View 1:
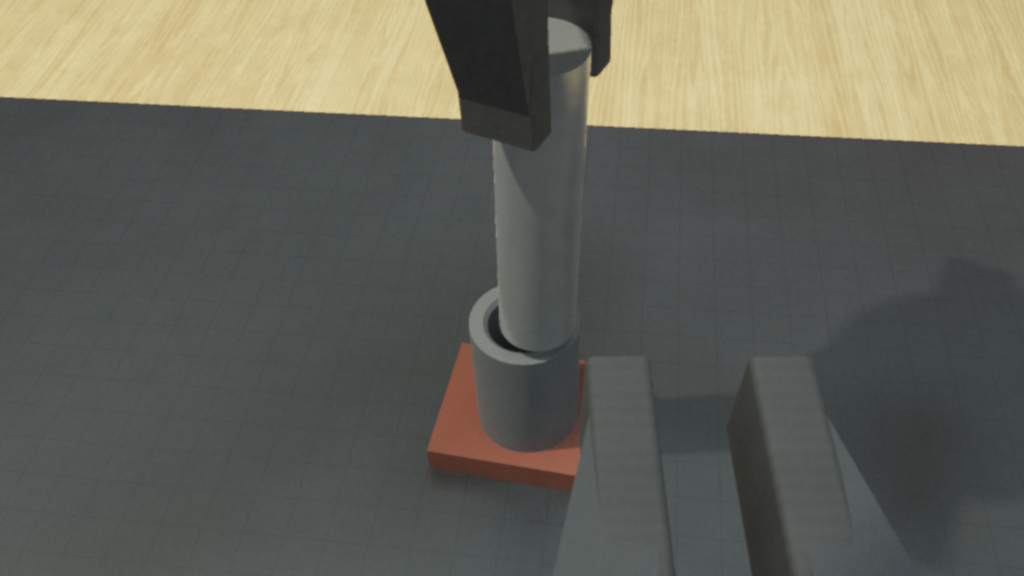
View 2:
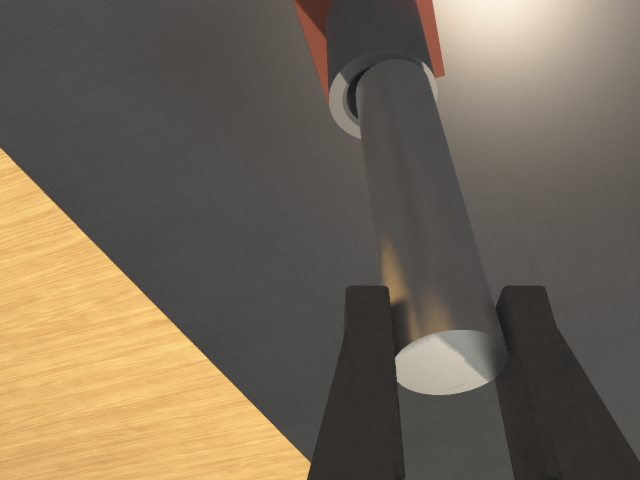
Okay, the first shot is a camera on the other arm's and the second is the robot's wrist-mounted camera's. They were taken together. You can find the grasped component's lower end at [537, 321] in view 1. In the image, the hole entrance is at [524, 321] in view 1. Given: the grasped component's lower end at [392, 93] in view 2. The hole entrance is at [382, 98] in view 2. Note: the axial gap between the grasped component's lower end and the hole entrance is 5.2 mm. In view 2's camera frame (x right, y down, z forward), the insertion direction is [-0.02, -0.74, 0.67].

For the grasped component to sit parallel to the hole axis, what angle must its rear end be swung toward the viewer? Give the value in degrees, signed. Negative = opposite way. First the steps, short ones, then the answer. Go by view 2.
If it were straight, the grasped component would be seen about 35° from end-on
It's seen about 33° from end-on
Its rear end leans 35 - 33 = 2° toward the viewer, so its tip points away from the viewer
=> -2

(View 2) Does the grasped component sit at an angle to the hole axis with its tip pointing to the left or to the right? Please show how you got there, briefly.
Tip at [392, 93]
50 mm back along its center line: [415, 200]
If it were straight, that would be at [410, 206]
The difference has a component of 5.3 px to the right
At about 3.94 px/mm, that's 5.3 / 3.94 = 1.3 mm
Its rear end leans asin(1.3 / 50) = 1° that way, so its tip points to the left
=> Left

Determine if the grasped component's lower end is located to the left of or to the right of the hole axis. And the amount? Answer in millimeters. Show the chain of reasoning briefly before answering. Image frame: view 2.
Tip at [392, 93], hole at [382, 98]
Gap along the axis ≈ 5.2 mm
Pushed straight in, it lands at [391, 83]
Its miss has a component of 10.6 px to the right
Scale that way ≈ 3.16 px/mm
Offset = 10.6 / 3.16 = 3.4 mm
=> 3.4 mm right

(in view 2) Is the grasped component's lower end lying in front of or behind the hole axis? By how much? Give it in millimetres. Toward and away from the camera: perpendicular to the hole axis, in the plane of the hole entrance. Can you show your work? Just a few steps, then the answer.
View 2: tip at [392, 93], hole at [382, 98]
View 1: tip at [537, 321], hole at [524, 321]
Let g be the gap along the axis, d the offset away from view 2's camera, and s the offset to the right in view 2
s ≈ 3.4 mm
In view 2 it looks -1.3 mm out along the axis: 0.58 g + 0.81 d - 0.01 s = -1.3
In view 1 it looks 3.9 mm across the axis (right is positive): -0.95 d - 0.31 s = 3.9
Solving: g = 5.1 mm, d = -5.2 mm
=> 5.2 mm in front

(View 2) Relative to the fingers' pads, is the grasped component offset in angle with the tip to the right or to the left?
Left

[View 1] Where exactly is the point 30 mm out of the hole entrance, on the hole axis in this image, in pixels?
[521, 253]

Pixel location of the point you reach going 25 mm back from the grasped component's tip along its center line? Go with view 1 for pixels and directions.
[537, 266]

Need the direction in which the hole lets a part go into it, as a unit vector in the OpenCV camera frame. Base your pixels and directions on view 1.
[0.04, 0.68, 0.73]

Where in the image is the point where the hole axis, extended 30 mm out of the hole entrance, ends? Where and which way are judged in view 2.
[391, 159]

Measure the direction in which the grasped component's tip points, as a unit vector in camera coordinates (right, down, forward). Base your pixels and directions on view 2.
[-0.03, -0.71, 0.70]

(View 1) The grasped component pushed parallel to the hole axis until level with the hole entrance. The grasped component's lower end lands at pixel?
[537, 332]
